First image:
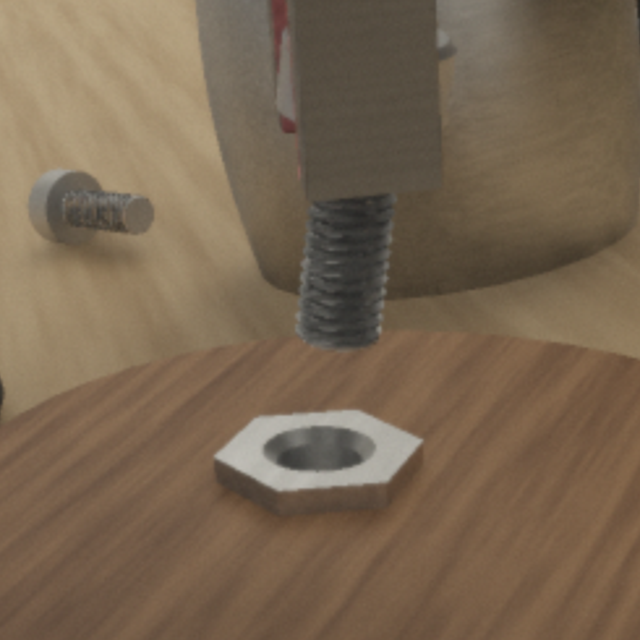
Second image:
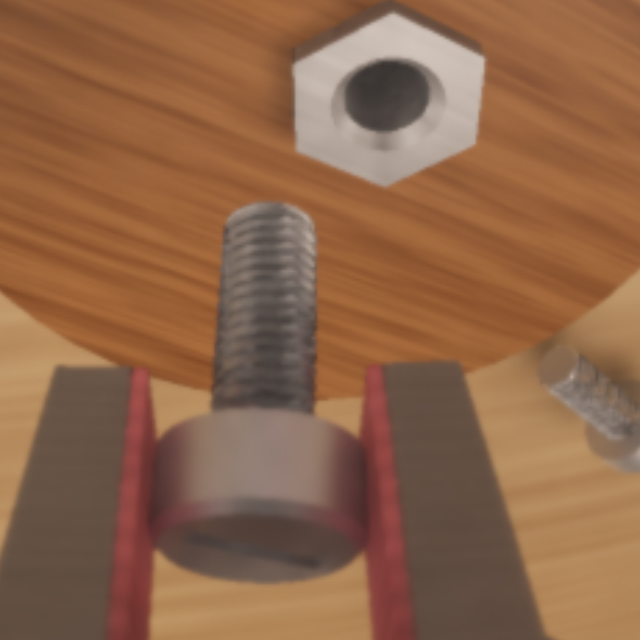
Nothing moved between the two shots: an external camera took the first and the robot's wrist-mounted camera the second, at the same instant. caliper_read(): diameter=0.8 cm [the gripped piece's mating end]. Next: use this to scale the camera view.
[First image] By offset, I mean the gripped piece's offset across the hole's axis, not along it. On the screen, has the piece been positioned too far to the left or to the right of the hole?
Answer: It has been positioned too far to the right.
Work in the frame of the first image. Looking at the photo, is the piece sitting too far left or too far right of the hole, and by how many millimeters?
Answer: Too far right, 2.0 mm
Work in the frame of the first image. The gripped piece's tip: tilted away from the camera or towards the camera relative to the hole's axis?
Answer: Away
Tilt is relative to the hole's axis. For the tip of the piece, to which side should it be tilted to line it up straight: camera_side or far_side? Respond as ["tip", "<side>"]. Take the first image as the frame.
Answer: ["tip", "camera_side"]
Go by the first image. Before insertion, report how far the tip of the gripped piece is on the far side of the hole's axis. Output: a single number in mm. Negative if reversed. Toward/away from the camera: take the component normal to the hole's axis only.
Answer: -11.7
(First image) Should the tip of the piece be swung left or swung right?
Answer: It should be swung right.
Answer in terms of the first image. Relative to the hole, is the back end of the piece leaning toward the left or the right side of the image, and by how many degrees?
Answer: Toward the right side, 7 degrees
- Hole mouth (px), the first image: (319, 448)
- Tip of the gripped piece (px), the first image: (337, 336)
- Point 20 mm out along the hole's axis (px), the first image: (314, 259)
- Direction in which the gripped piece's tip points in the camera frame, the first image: [-0.08, 0.91, 0.40]
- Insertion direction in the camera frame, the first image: [0.04, 0.93, 0.37]
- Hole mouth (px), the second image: (388, 105)
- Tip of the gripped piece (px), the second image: (270, 229)
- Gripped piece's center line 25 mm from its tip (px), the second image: (259, 502)
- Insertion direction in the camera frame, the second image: [0.00, -0.62, 0.78]
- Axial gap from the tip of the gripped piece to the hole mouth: 16.4 mm
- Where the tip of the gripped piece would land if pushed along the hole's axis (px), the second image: (267, 113)
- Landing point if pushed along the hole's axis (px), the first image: (340, 497)
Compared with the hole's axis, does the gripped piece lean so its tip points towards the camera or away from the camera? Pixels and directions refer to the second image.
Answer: Towards
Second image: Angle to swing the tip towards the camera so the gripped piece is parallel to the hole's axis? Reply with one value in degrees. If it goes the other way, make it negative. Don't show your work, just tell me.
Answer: -6
